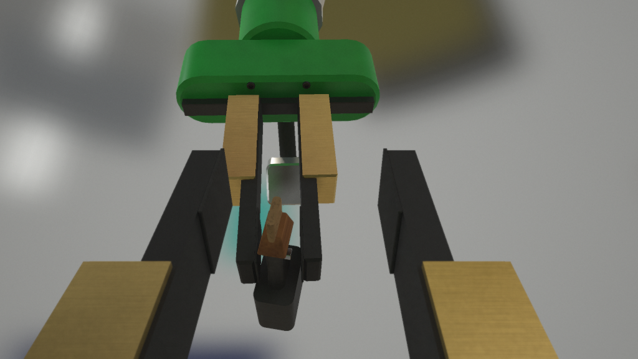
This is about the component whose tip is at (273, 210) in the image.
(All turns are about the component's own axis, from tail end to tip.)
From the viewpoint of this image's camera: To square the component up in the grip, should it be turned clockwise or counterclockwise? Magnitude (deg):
counterclockwise, 12°
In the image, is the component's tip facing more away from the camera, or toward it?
toward
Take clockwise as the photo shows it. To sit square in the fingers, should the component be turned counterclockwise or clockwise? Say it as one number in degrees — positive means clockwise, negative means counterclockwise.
-12
